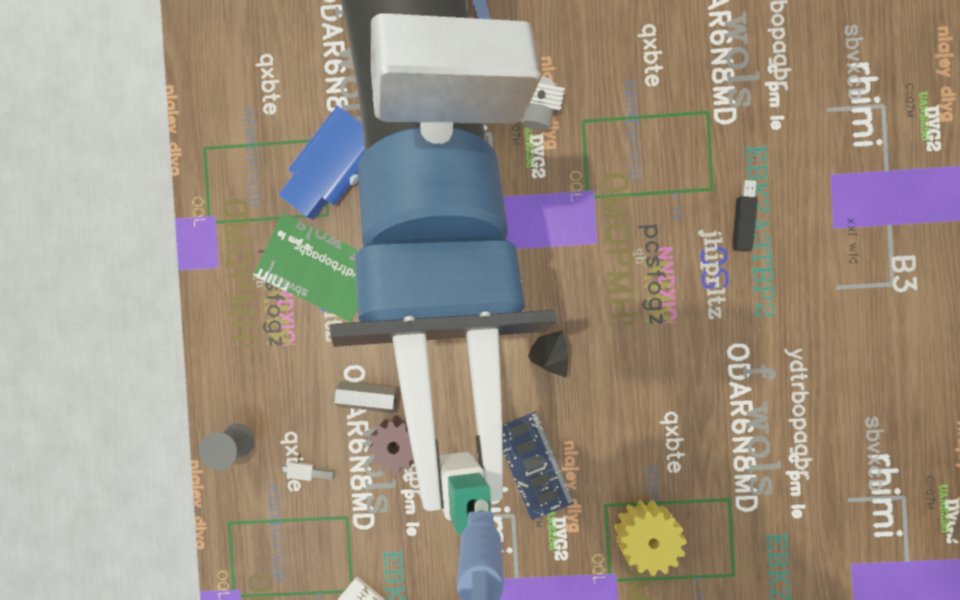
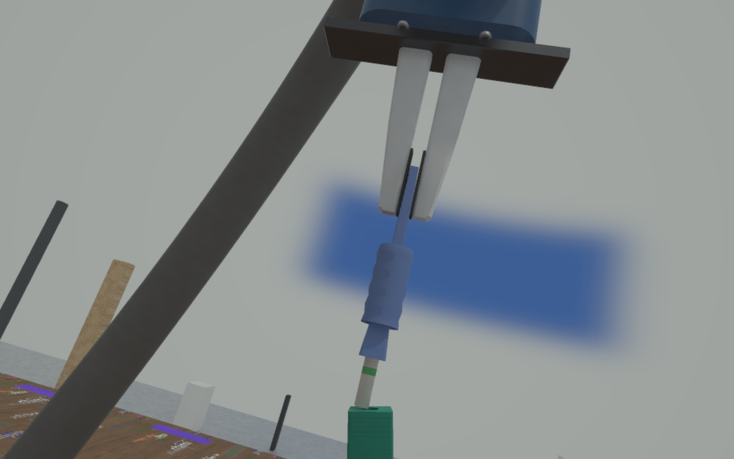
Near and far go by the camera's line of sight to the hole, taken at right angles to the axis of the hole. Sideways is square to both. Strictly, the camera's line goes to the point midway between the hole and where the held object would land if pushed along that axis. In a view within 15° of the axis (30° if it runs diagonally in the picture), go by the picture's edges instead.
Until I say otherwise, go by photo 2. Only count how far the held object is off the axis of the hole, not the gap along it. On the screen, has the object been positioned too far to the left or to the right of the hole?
It has been positioned too far to the left.

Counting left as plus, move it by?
-3.0 mm

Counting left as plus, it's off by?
3.0 mm

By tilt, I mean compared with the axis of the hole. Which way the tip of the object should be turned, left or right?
It should be turned to the right.

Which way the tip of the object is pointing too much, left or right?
It points too much to the left.
